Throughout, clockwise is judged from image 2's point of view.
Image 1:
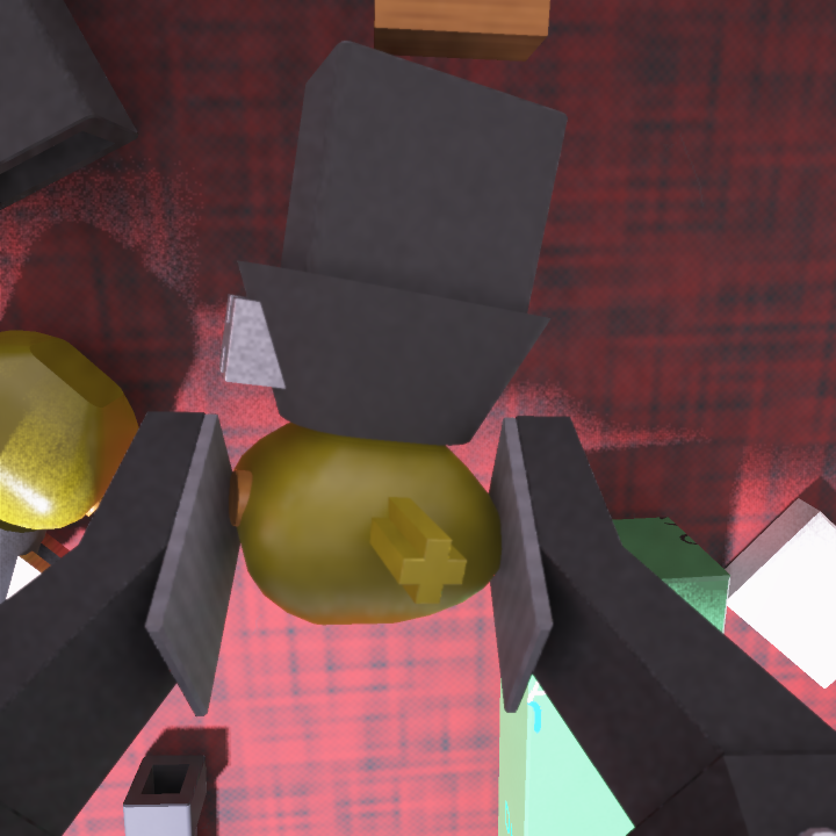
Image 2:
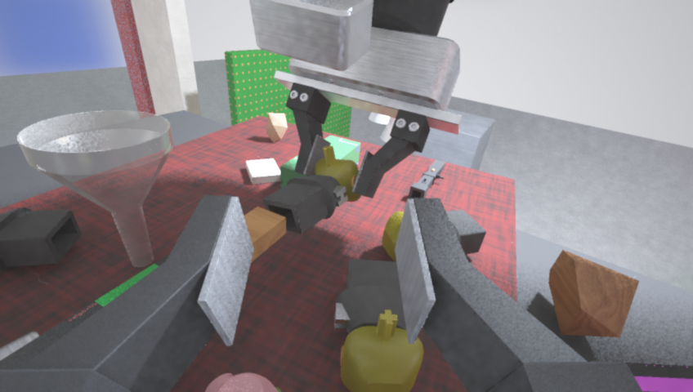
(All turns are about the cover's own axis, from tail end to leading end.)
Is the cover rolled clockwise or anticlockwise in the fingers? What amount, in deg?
18° anticlockwise
